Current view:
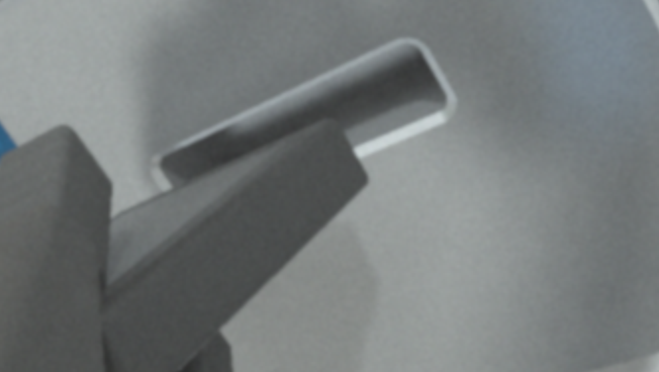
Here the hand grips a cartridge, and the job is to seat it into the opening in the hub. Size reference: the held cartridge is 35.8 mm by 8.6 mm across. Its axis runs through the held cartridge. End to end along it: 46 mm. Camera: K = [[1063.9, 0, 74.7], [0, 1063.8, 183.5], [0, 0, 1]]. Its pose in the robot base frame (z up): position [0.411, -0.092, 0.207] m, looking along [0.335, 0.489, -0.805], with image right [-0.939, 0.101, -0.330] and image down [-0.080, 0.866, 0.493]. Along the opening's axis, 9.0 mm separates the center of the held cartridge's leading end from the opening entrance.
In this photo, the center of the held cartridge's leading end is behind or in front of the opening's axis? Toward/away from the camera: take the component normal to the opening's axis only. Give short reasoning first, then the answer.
Leading end at (237,195), opening at (292,138)
Gap along the axis ≈ 9.0 mm
Pushed straight in, it lands at (252,159)
Its miss has a component of 33.9 px away from the viewer
Scale that way ≈ 6.98 px/mm
Offset = 33.9 / 6.98 = 4.9 mm
=> Behind
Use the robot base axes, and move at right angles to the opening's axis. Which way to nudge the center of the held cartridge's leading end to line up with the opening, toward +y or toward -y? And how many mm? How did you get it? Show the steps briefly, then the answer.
Move to the right ≈ 3.7 mm, along [-0.95, 0.32, 0.00]
Move away from the viewer ≈ -4.9 mm, along [0.32, 0.95, 0.00]
y: 3.7 × 0.32 + -4.9 × 0.95 = -3.5 mm
=> -y, 3.5 mm
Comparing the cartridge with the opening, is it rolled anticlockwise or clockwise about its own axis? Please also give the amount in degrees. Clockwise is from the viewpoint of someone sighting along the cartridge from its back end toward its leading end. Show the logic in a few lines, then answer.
Across its leading end, its midline runs from (224,174) to (249,217)
Matched to the opening, that would run from (226,174) to (248,217)
So it's rolled about 3° anticlockwise
=> Anticlockwise, 3 degrees
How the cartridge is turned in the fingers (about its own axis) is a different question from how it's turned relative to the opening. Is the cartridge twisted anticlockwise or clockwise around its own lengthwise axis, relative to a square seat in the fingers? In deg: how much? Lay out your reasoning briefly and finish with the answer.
Across its leading end, its midline runs from (224,174) to (249,217)
Square in the fingers, that would run from (228,173) to (245,218)
So it's rolled about 12° anticlockwise
=> Anticlockwise, 12 degrees
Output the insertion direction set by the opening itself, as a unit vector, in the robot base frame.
[0.00, 0.00, -1.00]
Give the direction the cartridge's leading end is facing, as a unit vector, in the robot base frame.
[-0.30, 0.06, -0.95]
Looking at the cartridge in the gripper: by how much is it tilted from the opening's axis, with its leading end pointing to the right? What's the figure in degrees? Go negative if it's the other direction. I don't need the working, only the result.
17
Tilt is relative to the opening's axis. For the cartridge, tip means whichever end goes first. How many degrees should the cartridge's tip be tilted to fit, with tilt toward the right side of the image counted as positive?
-17°
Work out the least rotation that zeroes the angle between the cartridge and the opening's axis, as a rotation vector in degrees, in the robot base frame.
[-3, -17, 0]
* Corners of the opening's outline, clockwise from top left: (151,164), (413,41), (453,109), (190,221)
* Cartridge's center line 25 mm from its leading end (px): (117,294)
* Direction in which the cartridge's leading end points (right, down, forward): [0.60, -0.40, 0.69]
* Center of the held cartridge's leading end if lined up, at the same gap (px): (279,174)
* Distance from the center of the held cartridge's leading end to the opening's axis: 6.1 mm
